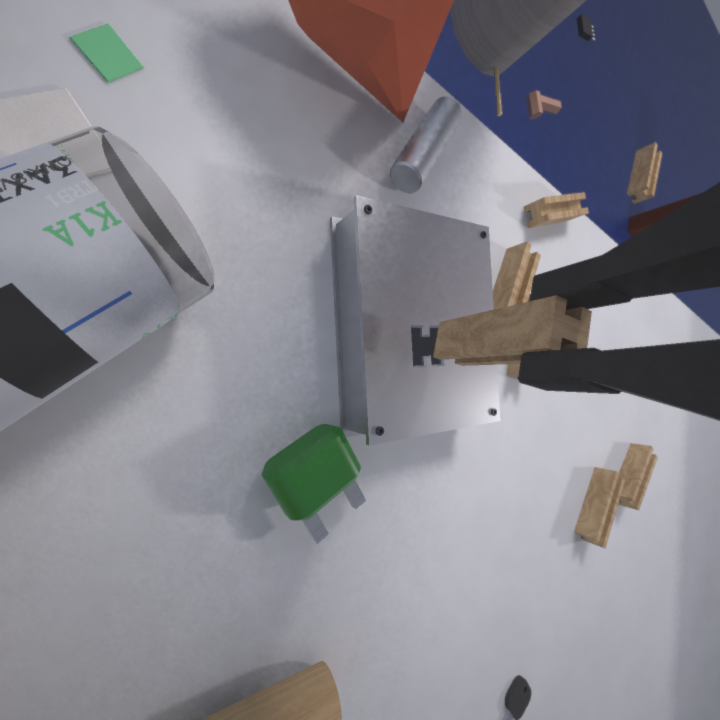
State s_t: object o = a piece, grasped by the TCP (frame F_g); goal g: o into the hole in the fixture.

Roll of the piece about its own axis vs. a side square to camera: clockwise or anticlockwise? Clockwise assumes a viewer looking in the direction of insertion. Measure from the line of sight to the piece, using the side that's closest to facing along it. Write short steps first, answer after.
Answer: Across its tip, its midline runs from [448, 361] to [454, 326]
Square to the camera, that would run from [453, 362] to [448, 326]
So it's rolled about 21° clockwise
=> Clockwise
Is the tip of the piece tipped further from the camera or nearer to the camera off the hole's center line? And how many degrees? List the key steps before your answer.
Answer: If it were straight, the piece would be seen about 46° from end-on
It's seen about 38° from end-on
Its back end leans 46 - 38 = 8° nearer to the camera, so its tip points further from the camera
=> Further, 8°
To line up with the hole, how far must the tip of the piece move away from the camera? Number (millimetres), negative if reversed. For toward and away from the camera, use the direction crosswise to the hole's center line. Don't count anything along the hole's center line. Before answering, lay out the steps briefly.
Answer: Tip at [451, 344], hole at [427, 346]
Gap along the axis ≈ 15.3 mm
Pushed straight in, it lands at [427, 346]
Its miss has a component of 0.3 px nearer to the camera
Scale that way ≈ 1.57 px/mm
Offset = 0.3 / 1.57 = 0.2 mm
=> 0.2
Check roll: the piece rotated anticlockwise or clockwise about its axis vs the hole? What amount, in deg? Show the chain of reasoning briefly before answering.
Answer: Across its tip, its midline runs from [448, 361] to [454, 326]
Matched to the hole, that would run from [452, 362] to [450, 326]
So it's rolled about 16° clockwise
=> Clockwise, 16°
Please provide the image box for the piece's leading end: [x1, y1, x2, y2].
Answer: [433, 322, 467, 364]
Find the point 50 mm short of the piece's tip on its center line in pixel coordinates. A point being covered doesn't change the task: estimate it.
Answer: [552, 331]
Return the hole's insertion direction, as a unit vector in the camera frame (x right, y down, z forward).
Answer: [-0.51, 0.04, 0.86]
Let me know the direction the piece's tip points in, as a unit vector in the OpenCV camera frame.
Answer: [-0.40, 0.04, 0.92]
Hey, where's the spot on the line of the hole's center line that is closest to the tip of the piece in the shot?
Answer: [451, 343]
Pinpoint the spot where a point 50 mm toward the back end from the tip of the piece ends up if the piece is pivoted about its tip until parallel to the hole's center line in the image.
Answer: [565, 331]
